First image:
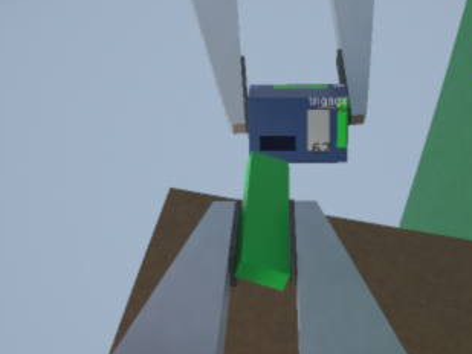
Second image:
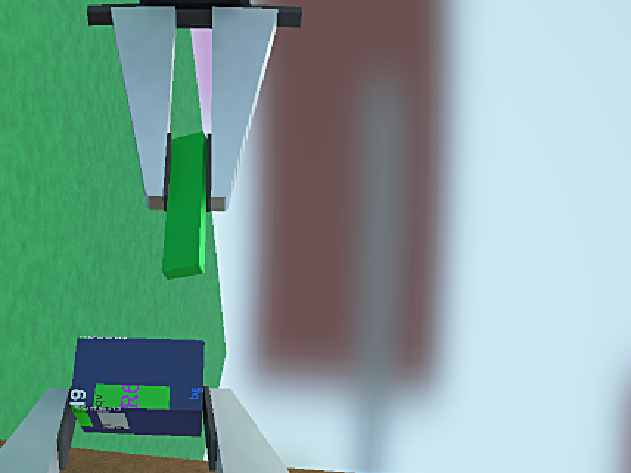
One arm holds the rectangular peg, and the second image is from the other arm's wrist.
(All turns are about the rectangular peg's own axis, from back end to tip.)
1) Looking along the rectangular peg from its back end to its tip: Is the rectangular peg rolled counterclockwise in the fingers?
no

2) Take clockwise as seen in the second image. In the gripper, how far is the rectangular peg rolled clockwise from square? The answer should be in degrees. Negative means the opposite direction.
-20

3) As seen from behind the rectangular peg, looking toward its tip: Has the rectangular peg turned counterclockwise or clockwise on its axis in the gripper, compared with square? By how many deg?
clockwise, 20°

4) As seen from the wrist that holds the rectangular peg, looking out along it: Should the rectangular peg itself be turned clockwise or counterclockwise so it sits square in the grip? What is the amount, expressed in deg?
counterclockwise, 20°
